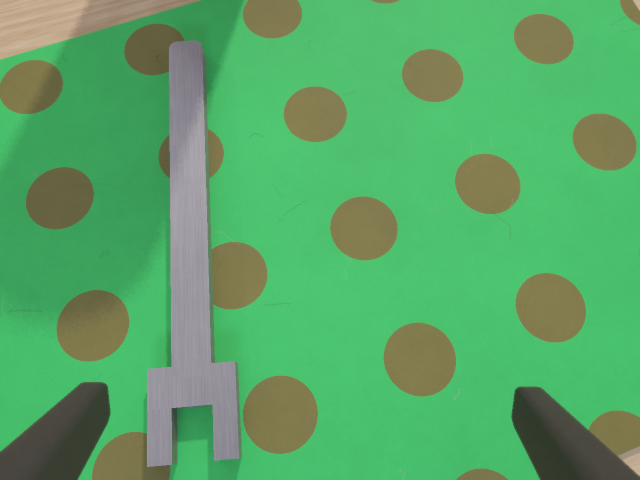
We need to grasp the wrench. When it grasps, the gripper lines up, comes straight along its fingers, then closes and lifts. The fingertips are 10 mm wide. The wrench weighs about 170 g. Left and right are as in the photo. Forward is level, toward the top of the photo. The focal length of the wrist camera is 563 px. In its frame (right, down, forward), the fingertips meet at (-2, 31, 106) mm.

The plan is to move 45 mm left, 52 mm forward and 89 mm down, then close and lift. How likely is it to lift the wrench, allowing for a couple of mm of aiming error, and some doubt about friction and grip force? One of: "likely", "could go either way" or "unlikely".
could go either way

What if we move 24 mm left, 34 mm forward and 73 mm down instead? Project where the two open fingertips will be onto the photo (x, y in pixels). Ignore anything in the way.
(123, 300) and (354, 303)

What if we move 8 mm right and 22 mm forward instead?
(163, 284) and (541, 288)

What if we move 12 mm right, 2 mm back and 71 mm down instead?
(225, 414) and (472, 417)

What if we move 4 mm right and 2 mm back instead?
(127, 411) and (533, 415)

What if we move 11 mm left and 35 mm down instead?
(114, 405) and (421, 408)

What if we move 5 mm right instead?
(135, 400) and (538, 404)
